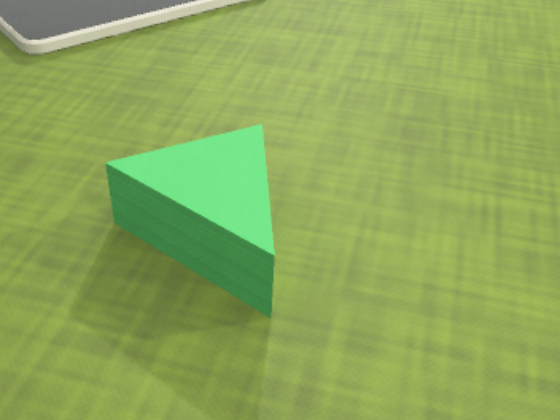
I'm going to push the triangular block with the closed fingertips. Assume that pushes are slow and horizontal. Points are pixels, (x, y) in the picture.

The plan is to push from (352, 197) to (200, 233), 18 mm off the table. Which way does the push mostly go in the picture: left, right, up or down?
left

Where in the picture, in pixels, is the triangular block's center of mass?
(212, 206)

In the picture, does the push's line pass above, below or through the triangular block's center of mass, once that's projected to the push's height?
Below it

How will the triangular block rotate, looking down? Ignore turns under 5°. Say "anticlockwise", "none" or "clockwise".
clockwise
